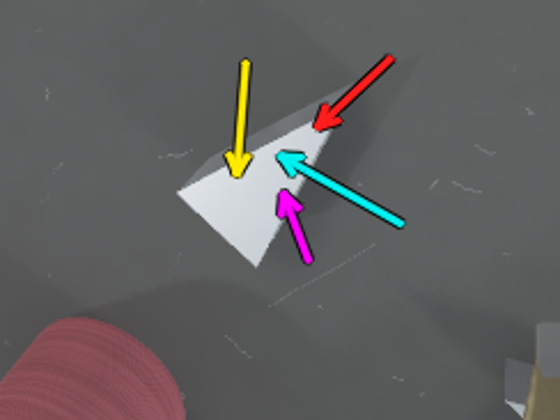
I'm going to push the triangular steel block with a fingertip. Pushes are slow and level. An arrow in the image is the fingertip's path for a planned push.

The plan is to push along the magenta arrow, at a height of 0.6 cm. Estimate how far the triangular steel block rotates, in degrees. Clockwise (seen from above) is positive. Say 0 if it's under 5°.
28
